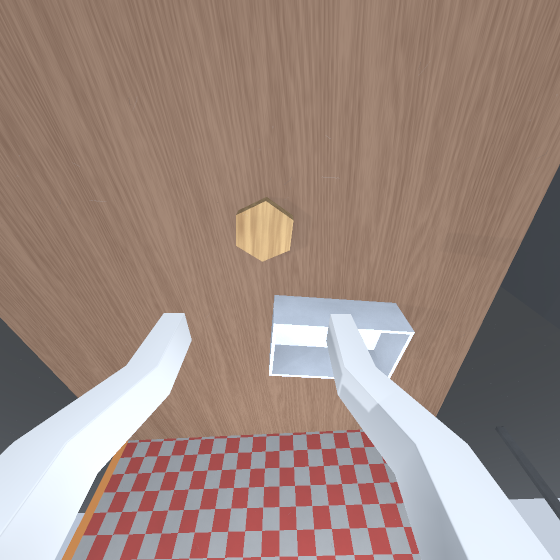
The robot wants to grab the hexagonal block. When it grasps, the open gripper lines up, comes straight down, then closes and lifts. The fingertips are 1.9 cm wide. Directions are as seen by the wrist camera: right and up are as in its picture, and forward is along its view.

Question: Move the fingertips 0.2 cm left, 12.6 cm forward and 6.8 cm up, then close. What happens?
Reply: The fingers miss it, and close on air.

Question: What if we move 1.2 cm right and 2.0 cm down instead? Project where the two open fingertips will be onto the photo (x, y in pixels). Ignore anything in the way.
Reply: (212, 368) and (351, 368)

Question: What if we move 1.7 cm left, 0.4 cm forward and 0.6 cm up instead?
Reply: (158, 313) and (293, 314)
